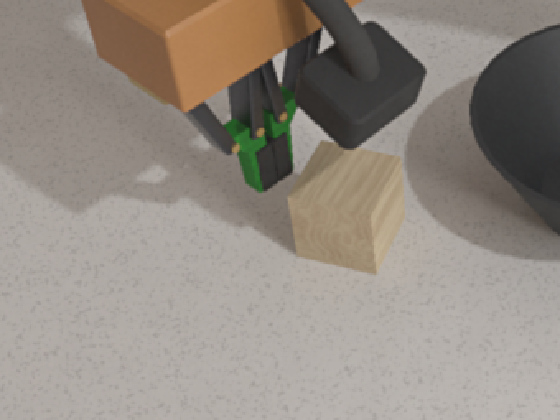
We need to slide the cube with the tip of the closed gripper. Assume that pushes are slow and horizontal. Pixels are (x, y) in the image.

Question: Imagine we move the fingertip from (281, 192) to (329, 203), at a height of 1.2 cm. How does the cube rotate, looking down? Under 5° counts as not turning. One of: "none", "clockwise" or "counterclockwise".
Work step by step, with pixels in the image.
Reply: In the image, it goes mostly right.
The center of mass is at (348, 207). Projected to the push's height, it's at (350, 220).
The push's line passes above the center of mass.
Pushing right, above the center of mass, turns it clockwise.
Answer: clockwise
